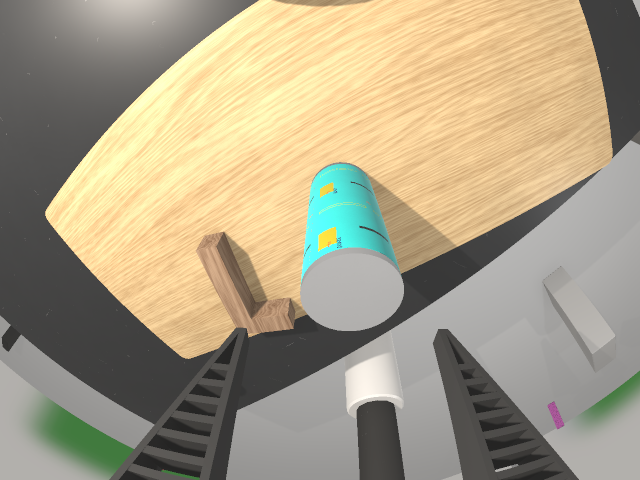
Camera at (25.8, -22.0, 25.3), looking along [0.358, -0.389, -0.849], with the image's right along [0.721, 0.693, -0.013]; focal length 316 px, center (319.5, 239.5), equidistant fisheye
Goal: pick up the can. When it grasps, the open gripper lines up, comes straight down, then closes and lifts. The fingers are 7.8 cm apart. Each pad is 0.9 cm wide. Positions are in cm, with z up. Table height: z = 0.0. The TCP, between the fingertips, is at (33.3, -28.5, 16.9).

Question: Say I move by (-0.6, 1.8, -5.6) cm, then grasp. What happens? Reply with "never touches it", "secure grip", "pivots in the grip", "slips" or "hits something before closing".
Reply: slips

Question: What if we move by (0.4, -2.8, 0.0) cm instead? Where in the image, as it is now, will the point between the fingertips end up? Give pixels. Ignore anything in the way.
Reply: (303, 370)

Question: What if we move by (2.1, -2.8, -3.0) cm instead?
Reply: (330, 337)
